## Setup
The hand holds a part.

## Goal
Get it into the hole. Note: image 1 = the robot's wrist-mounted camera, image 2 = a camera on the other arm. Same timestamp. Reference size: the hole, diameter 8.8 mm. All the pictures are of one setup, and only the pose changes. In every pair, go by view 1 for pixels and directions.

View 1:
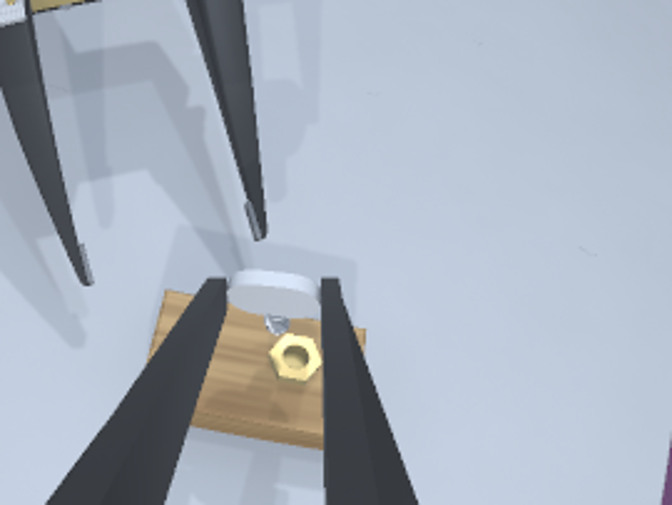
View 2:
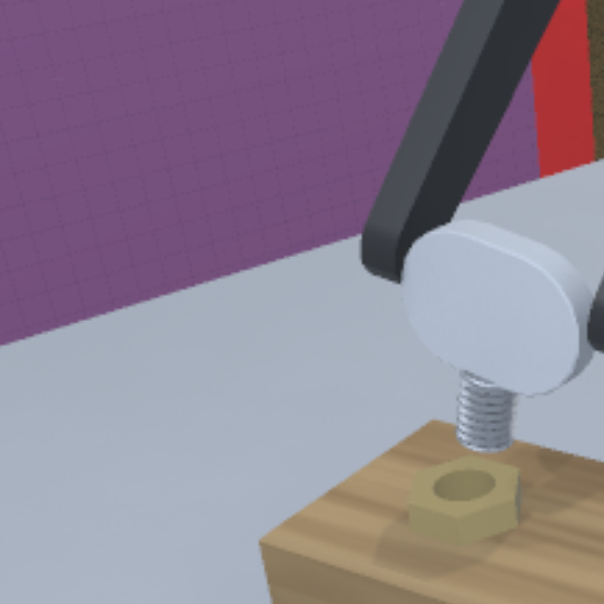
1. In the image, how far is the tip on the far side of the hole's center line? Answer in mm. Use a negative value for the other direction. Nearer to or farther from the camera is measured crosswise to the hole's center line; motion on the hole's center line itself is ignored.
+3.0
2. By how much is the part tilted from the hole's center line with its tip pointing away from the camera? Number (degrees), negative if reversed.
+4.1
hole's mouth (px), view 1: [296, 356]

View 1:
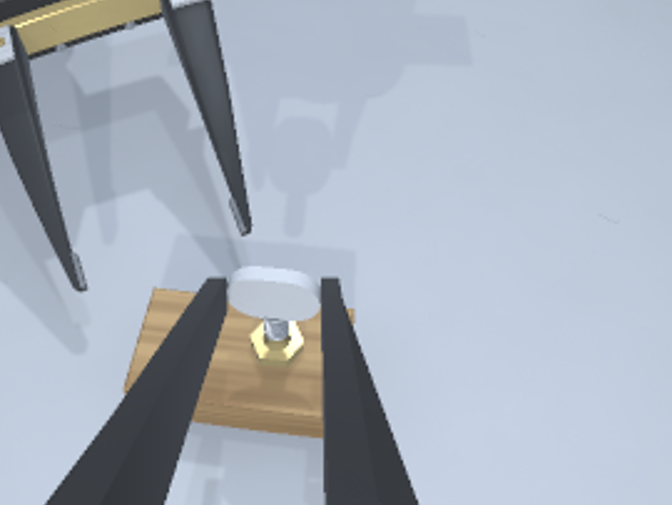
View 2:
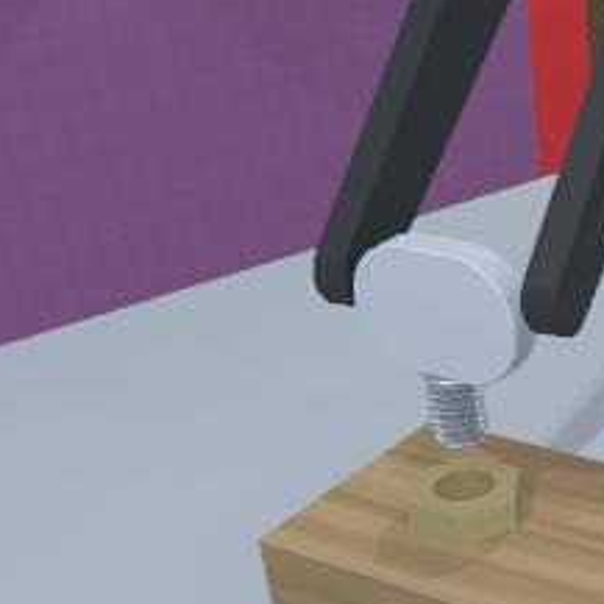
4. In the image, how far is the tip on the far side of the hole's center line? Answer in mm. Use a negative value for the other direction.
-1.4
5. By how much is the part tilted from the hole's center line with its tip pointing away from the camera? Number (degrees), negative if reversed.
-1.6
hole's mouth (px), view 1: [276, 338]

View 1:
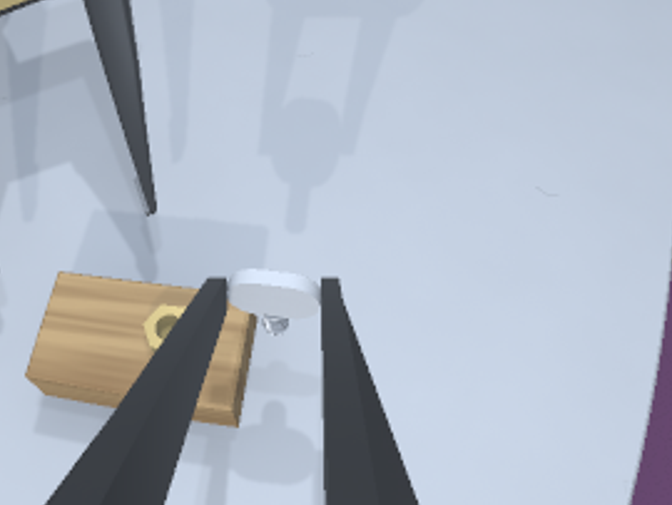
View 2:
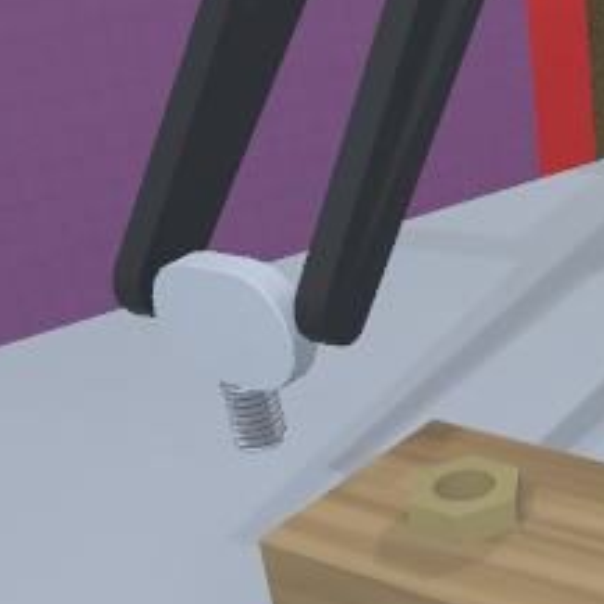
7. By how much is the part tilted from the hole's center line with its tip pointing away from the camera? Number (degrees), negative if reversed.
-0.5
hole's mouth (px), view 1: [168, 327]

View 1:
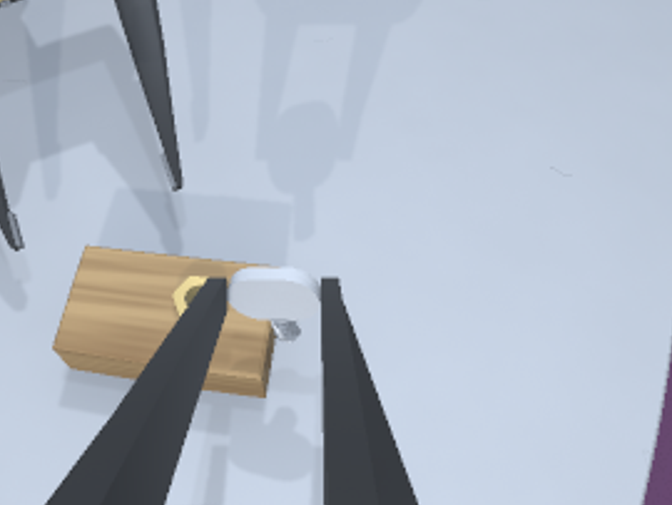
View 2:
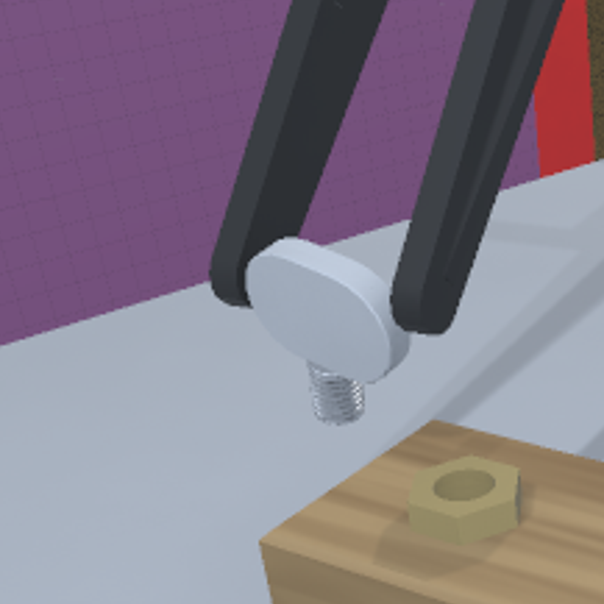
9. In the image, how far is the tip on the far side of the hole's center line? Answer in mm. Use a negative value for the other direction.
-19.3
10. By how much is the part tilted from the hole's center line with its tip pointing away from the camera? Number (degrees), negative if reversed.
-13.0
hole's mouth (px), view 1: [198, 297]
